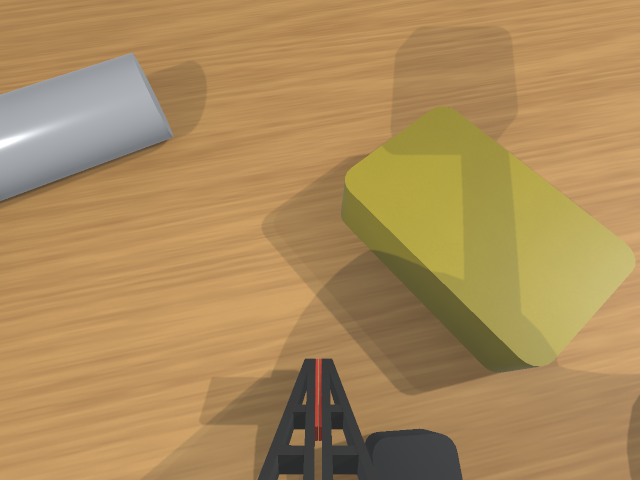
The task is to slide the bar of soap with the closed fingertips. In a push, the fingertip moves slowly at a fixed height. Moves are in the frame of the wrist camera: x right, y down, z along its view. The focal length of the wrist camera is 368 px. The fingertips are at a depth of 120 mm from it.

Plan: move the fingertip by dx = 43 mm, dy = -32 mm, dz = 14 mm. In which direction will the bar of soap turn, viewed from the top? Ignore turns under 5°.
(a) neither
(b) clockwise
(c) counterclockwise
a

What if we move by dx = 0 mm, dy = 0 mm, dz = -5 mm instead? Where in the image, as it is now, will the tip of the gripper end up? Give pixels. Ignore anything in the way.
(318, 371)

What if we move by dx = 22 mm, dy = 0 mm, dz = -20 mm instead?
(397, 390)

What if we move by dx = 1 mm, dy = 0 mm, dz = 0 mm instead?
(320, 365)
